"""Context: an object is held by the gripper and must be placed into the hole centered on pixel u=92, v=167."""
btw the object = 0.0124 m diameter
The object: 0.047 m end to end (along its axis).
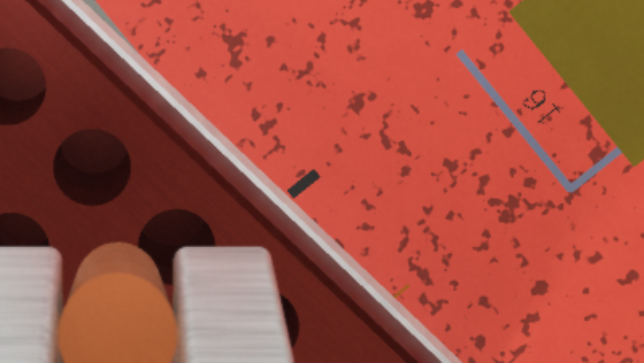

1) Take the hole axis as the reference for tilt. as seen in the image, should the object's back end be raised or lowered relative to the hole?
it should be lowered.
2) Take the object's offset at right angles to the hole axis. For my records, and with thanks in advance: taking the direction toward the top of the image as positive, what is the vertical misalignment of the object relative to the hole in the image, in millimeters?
-6.2 mm
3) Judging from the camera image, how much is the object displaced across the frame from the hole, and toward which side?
4.7 mm toward the right
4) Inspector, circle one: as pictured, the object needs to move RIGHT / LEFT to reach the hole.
Left
